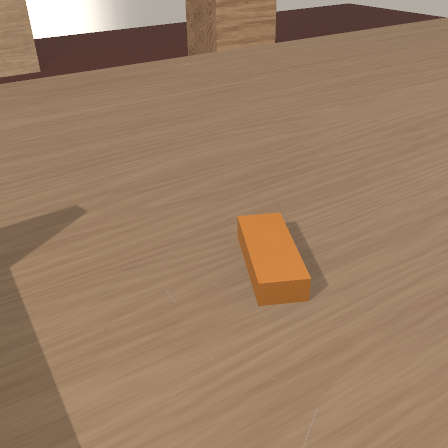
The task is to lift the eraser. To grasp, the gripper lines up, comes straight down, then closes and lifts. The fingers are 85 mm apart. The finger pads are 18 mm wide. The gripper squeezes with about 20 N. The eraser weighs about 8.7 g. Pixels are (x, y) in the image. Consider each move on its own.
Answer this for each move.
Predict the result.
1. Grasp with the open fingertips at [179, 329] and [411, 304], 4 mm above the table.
The fingers miss it, and close on air.
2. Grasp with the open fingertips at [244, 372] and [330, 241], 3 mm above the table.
It slips out as the fingers close.
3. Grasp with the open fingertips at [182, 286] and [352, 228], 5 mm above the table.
It's held firmly, and lifts cleanly.
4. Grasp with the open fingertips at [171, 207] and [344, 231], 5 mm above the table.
It slips out as the fingers close.
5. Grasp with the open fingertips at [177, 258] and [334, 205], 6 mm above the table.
It's held firmly, and lifts cleanly.
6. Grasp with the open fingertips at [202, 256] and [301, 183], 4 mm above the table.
It slips out as the fingers close.
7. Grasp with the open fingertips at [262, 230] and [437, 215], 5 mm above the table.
A finger hits the eraser on the way in.
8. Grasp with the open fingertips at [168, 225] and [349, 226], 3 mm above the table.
It's held firmly, and lifts cleanly.
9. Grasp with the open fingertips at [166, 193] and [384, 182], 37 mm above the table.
The fingers miss it, and close on air.
